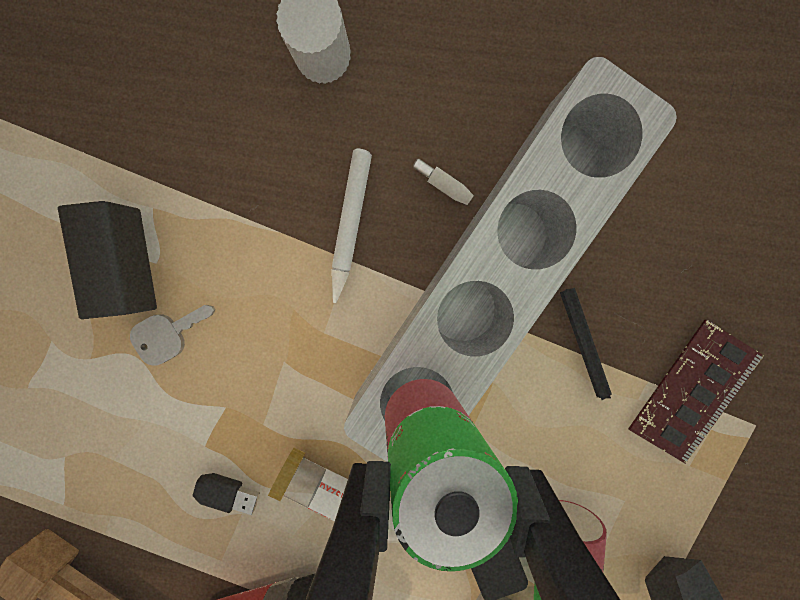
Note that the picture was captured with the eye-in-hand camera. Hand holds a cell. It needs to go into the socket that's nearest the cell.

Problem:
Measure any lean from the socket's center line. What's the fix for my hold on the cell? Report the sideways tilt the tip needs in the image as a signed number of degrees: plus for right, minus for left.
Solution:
5°

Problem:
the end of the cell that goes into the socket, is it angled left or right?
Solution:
left

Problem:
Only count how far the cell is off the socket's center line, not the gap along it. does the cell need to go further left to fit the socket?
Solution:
yes

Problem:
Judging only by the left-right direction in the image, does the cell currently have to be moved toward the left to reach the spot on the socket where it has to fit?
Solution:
Yes
